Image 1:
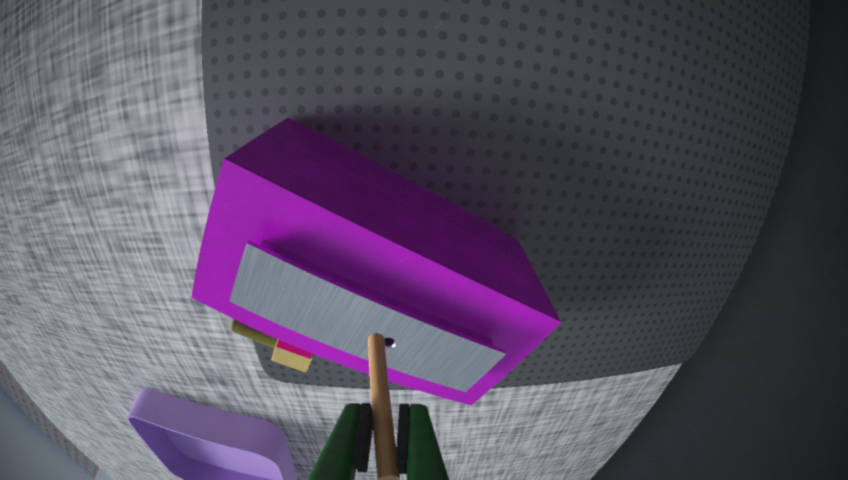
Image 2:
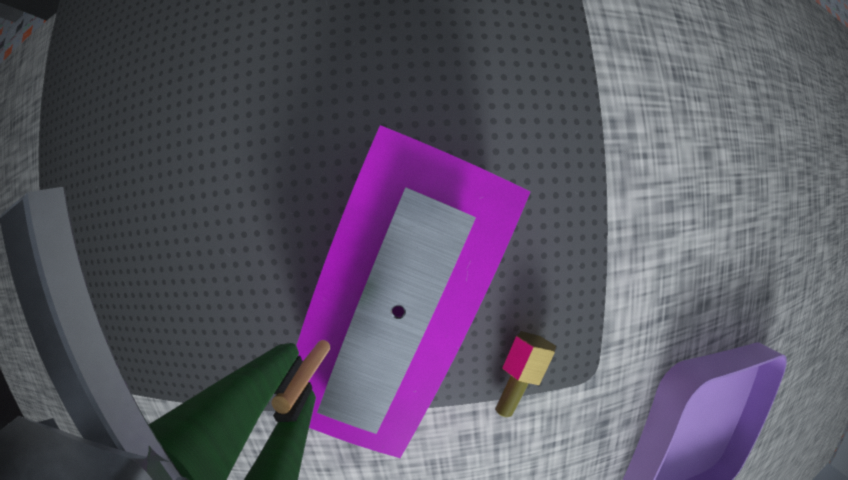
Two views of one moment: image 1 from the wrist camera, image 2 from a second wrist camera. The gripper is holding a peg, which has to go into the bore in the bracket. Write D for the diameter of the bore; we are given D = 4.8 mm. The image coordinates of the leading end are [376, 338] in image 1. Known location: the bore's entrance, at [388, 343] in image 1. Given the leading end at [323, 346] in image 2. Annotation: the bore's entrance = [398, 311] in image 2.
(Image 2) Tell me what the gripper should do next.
Swing the peg's back end 2.9 deg right and 5.0 deg farther from the camera, pivoting on its leading end. Move the peg 21 mm right and 12 mm closer to the camera. Then push it straight in.
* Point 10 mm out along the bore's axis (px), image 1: [387, 364]
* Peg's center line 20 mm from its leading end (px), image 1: [380, 399]
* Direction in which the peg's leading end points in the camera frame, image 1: [-0.15, -0.48, 0.86]
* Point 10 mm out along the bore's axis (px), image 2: [397, 321]
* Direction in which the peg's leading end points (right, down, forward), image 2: [-0.03, -0.04, 1.00]
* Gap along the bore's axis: 22 mm
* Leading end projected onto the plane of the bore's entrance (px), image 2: [335, 322]
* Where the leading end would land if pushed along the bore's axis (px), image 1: [379, 290]
